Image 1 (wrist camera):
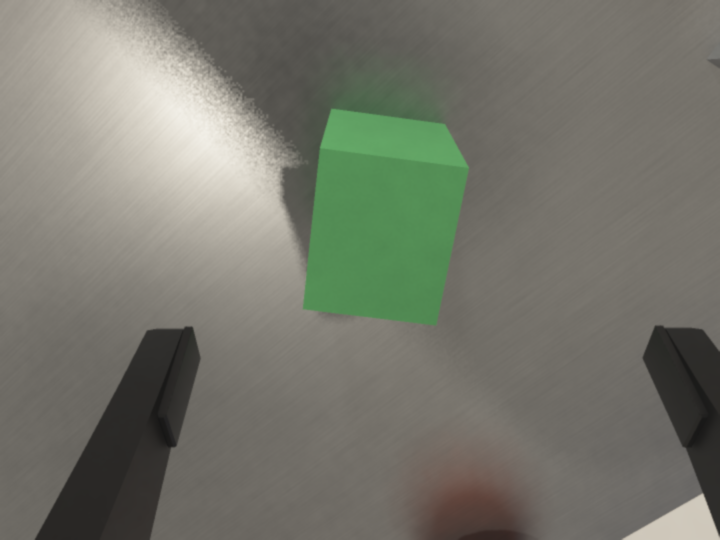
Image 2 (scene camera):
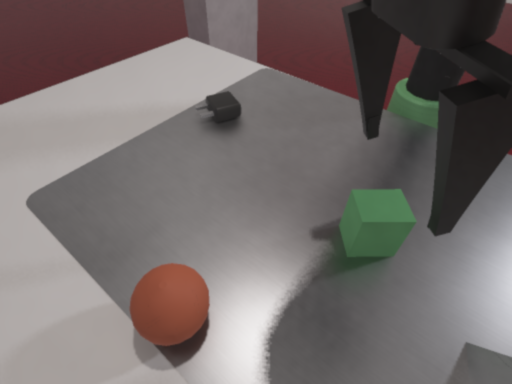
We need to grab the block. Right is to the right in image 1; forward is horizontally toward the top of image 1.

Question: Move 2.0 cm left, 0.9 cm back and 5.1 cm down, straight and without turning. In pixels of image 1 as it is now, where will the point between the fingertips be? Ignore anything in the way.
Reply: (333, 273)

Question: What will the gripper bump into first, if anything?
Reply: Nothing

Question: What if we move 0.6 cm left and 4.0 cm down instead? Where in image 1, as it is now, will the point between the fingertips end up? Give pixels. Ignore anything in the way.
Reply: (383, 258)

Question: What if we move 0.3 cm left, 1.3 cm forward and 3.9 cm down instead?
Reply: (399, 211)

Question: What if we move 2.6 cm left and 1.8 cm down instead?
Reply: (294, 297)

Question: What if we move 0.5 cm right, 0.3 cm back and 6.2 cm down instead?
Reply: (422, 239)

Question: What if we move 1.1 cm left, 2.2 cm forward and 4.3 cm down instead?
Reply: (363, 170)

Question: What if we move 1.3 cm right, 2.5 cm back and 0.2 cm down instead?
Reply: (475, 438)
